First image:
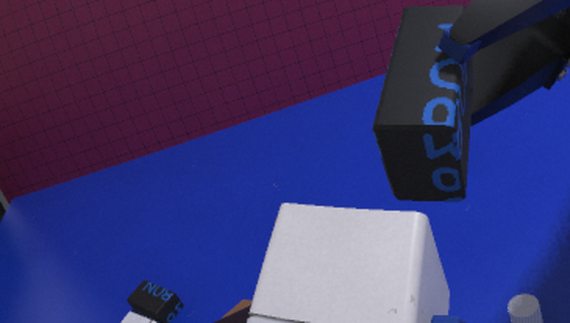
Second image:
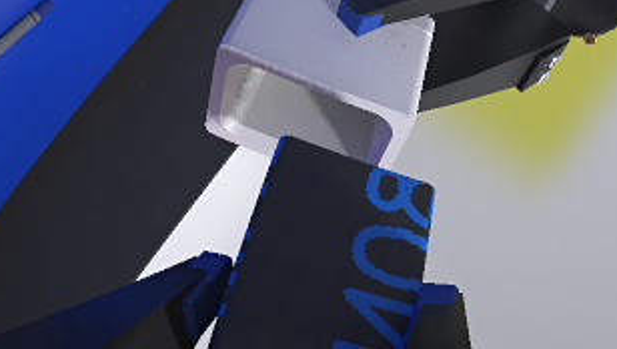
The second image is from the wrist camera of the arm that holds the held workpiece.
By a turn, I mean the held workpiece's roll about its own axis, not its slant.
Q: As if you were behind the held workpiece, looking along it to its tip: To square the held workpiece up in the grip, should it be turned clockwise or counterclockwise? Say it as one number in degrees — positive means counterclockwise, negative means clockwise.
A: +24
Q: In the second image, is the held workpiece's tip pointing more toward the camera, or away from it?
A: Away
